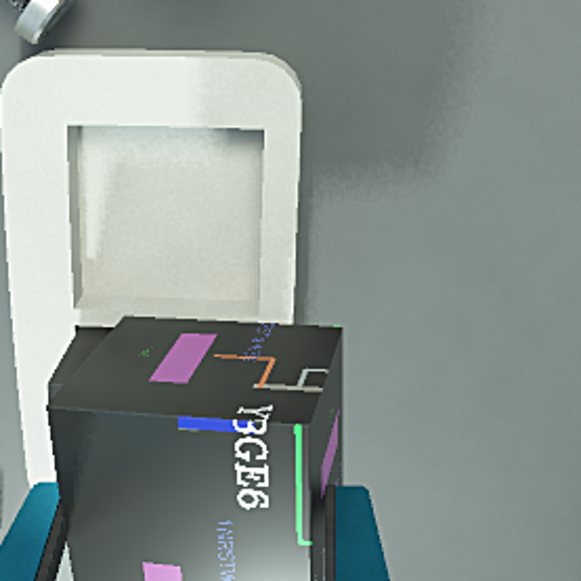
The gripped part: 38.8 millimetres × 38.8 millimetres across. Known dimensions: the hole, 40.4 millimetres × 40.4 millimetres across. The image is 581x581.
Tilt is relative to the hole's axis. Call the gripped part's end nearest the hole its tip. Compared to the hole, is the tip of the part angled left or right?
Right.
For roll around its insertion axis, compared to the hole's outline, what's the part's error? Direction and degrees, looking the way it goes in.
Counterclockwise 3°
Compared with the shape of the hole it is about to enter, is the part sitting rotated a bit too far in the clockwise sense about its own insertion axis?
No
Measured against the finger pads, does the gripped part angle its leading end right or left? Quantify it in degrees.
8° right
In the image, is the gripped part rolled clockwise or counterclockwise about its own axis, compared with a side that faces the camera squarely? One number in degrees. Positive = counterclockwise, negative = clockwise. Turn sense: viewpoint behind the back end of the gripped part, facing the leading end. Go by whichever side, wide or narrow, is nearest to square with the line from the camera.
25
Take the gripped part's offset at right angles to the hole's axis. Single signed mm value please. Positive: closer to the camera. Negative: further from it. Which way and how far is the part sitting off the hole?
-18.9
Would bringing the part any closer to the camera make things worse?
No
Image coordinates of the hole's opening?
(164, 222)
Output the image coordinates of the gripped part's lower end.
(235, 420)
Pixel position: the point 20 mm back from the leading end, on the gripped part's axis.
(208, 477)
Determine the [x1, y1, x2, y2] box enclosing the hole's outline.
[66, 124, 264, 316]
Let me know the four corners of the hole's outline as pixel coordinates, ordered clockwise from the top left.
(66, 124), (264, 129), (259, 316), (73, 308)
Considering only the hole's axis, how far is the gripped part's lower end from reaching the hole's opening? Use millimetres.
37.7 mm
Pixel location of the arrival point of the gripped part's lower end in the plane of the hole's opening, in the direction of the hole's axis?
(250, 336)
